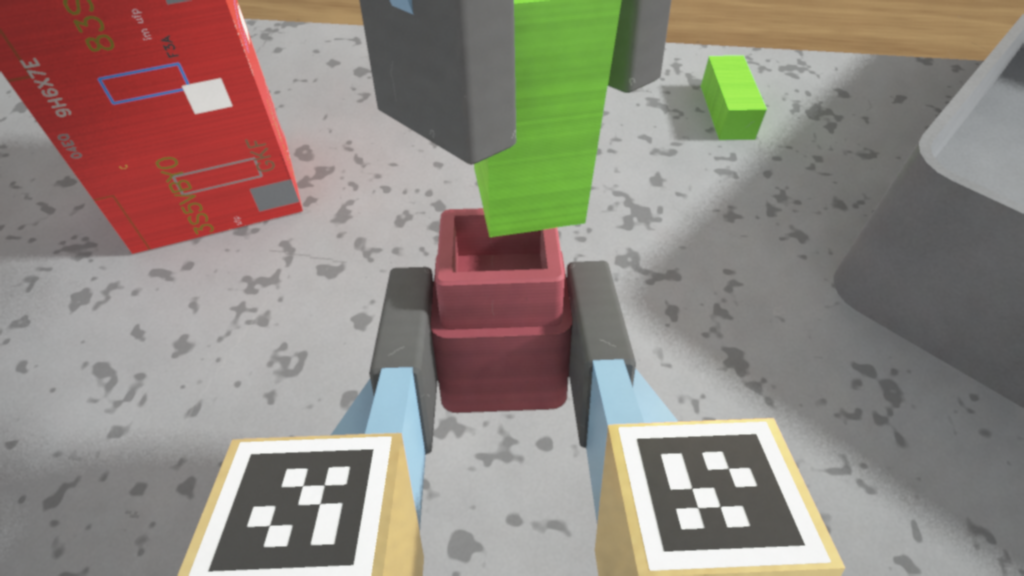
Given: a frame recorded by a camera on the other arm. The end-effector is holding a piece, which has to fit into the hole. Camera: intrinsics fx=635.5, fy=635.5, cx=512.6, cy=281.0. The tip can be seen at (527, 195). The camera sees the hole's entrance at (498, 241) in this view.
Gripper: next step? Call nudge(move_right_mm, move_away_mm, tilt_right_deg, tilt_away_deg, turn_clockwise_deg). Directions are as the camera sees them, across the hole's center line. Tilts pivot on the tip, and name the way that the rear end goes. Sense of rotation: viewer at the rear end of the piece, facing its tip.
nudge(-4.0, -0.1, -1, 12, 9)
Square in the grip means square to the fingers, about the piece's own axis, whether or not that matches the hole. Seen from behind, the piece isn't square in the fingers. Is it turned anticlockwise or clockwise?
clockwise
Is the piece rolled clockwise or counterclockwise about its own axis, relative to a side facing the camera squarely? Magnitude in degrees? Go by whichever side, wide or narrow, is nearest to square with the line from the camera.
counterclockwise, 14.0 degrees
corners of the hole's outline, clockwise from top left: (454, 215), (541, 212), (548, 269), (451, 272)
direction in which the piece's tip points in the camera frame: [-0.02, 0.59, 0.80]
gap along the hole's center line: 7.4 mm
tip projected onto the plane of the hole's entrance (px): (527, 239)
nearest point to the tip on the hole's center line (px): (497, 196)
